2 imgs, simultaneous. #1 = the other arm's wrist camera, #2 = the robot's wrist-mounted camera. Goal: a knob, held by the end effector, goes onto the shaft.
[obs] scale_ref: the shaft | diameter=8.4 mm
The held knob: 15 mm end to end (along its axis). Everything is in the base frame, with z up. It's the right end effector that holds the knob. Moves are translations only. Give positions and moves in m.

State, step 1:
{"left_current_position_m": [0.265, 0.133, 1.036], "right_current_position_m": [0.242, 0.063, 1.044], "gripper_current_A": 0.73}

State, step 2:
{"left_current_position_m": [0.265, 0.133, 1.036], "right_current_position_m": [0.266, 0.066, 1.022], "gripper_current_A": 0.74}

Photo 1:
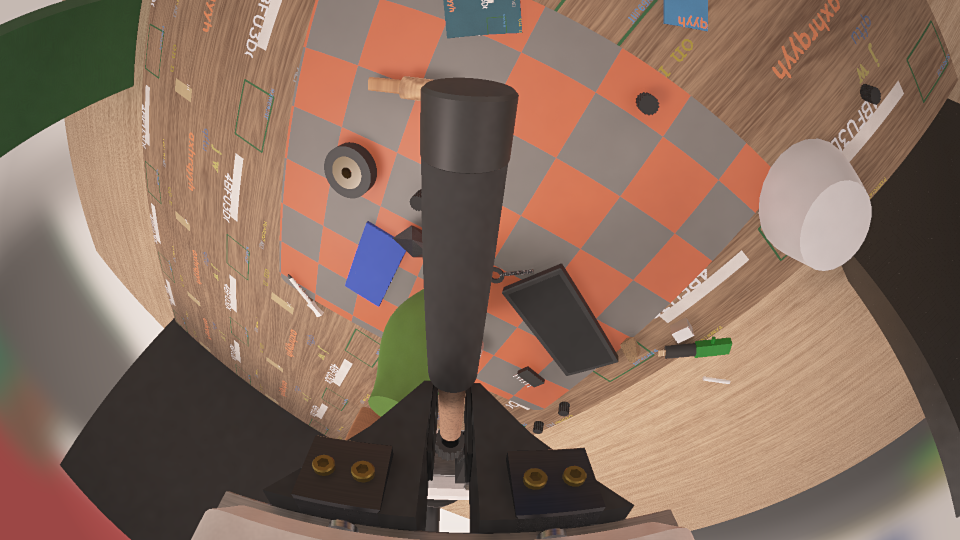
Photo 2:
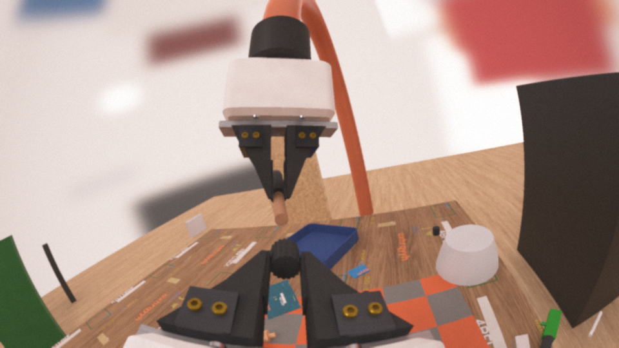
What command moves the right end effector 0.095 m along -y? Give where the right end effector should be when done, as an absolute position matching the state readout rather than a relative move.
[0.266, -0.029, 1.022]
